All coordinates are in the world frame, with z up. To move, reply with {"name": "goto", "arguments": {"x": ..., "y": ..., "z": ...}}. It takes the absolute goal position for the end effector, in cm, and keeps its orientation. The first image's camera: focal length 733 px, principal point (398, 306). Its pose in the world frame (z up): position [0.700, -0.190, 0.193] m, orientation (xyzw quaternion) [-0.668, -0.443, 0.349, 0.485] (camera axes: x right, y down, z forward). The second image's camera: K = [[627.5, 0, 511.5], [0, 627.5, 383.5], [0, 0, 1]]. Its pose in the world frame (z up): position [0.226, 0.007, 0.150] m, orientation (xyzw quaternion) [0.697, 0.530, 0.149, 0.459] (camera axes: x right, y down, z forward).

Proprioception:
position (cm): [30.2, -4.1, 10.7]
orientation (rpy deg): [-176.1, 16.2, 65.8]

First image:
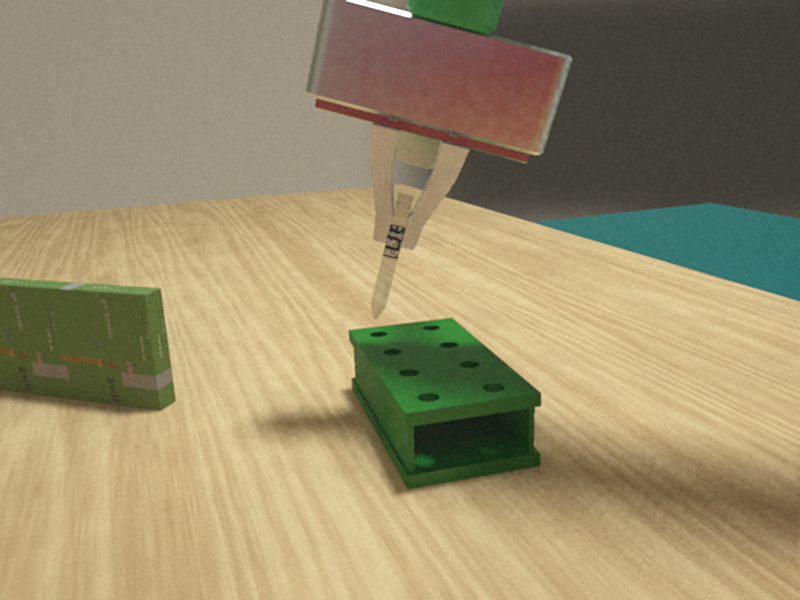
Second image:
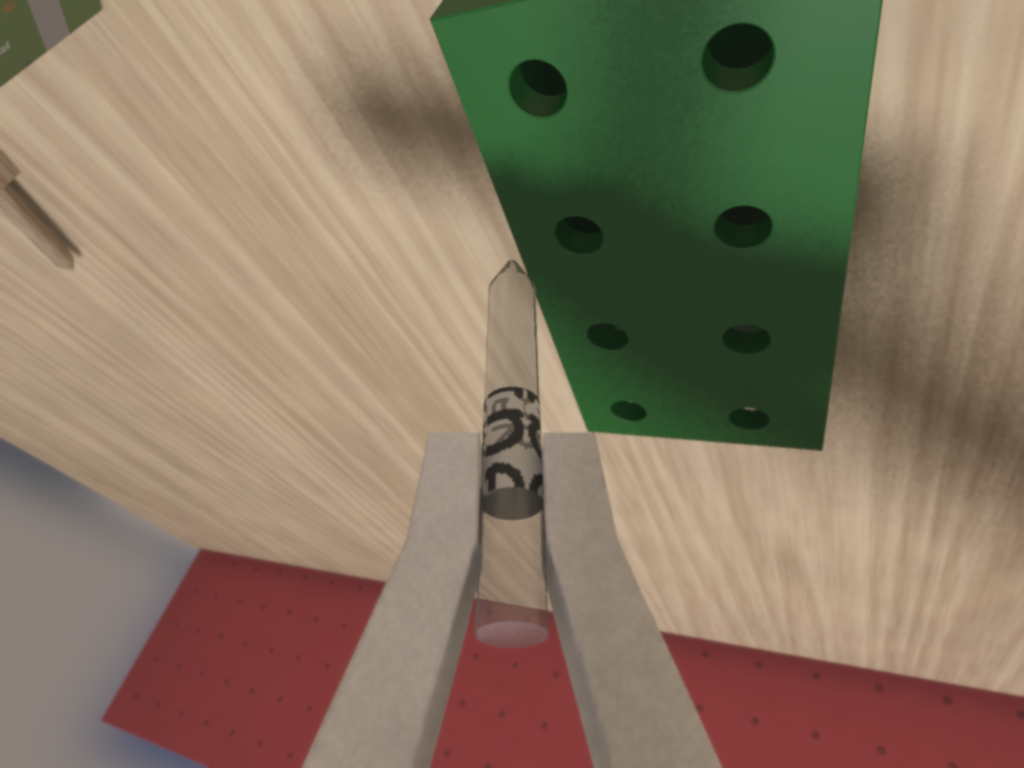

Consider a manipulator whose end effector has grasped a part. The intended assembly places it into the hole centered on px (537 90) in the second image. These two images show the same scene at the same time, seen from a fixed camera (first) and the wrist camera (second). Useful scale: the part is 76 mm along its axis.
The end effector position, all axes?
[30.2, -4.1, 10.7]
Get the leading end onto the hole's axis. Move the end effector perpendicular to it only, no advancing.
{"name": "goto", "arguments": {"x": 27.7, "y": -3.0, "z": 10.7}}
